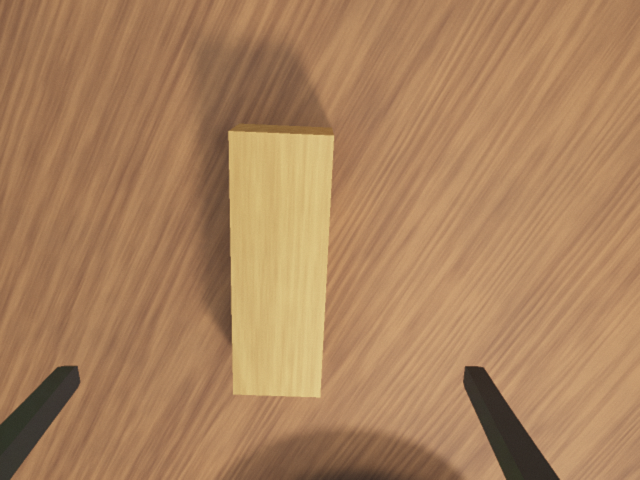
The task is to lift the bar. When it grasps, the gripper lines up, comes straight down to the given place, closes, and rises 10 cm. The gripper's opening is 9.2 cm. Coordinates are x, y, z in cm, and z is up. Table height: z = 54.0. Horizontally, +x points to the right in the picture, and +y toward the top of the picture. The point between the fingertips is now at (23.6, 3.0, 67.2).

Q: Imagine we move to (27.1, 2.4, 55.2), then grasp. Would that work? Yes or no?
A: No
